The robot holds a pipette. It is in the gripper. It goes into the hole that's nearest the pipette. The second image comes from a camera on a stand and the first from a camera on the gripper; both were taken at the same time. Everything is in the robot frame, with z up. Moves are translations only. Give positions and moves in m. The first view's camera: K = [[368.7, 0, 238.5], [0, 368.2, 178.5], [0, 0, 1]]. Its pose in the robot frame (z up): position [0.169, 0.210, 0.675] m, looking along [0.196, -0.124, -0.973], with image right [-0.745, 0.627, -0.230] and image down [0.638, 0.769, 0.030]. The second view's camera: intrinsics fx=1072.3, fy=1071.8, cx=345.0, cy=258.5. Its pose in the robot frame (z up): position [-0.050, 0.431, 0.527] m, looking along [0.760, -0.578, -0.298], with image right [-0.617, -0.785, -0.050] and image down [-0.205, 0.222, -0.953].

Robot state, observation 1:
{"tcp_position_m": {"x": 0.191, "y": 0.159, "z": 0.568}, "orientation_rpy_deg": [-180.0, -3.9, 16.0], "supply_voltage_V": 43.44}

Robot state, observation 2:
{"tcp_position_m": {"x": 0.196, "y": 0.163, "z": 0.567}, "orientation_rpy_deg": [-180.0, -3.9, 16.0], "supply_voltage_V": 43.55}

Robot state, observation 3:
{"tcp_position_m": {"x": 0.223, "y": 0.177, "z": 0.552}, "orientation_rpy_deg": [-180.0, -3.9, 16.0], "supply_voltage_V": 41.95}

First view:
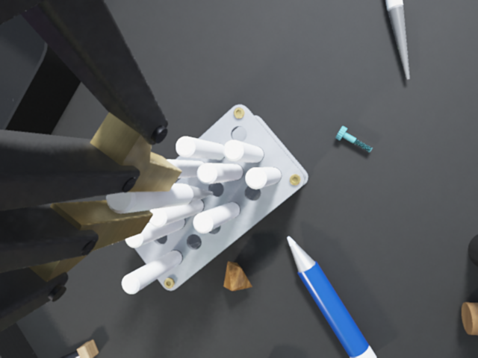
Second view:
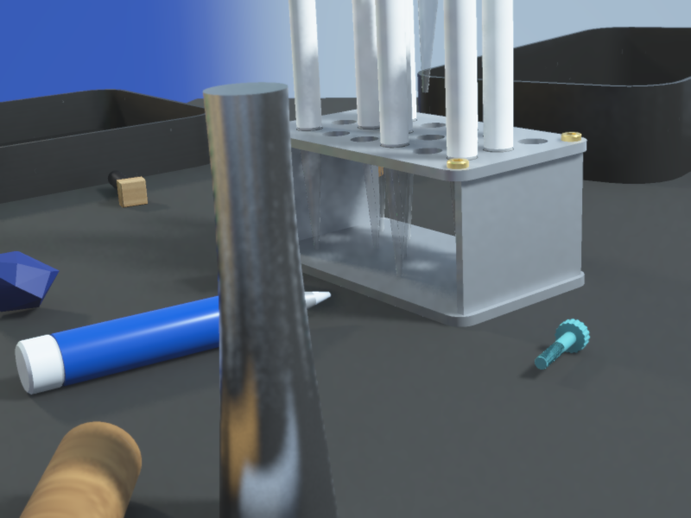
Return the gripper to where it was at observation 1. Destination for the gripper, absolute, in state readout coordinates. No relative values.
{"x": 0.191, "y": 0.159, "z": 0.568}

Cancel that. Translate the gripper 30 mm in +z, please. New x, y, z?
{"x": 0.223, "y": 0.177, "z": 0.582}
